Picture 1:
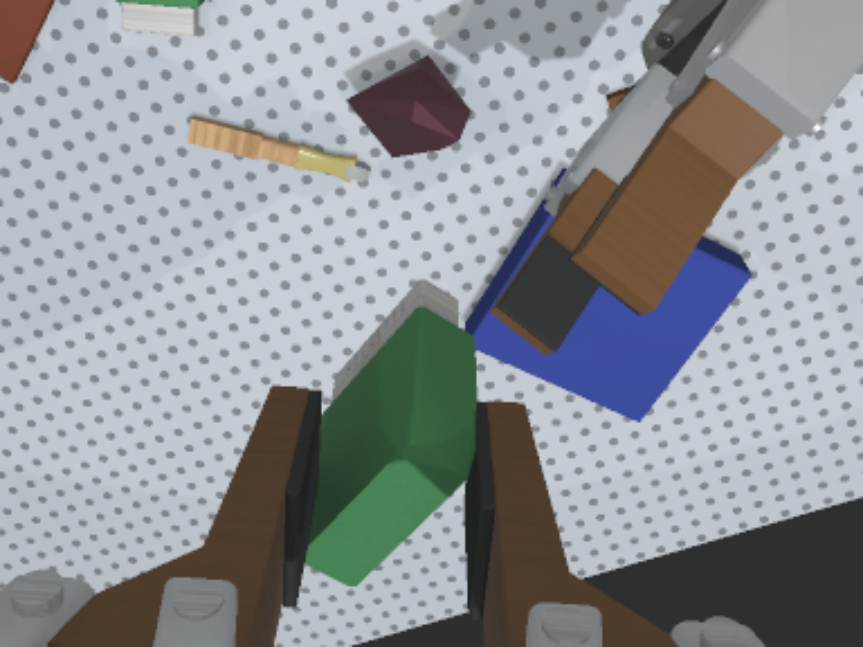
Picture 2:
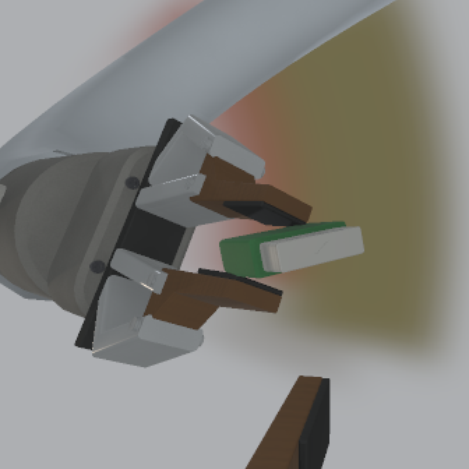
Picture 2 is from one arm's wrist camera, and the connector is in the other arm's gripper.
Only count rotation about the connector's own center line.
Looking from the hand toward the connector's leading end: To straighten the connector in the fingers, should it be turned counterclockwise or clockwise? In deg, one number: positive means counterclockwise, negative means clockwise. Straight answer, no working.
32
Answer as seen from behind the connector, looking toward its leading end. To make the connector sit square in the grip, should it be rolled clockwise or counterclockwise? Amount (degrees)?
32° counterclockwise
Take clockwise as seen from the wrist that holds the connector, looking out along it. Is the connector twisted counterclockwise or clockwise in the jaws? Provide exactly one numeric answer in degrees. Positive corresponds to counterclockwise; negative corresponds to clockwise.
-32
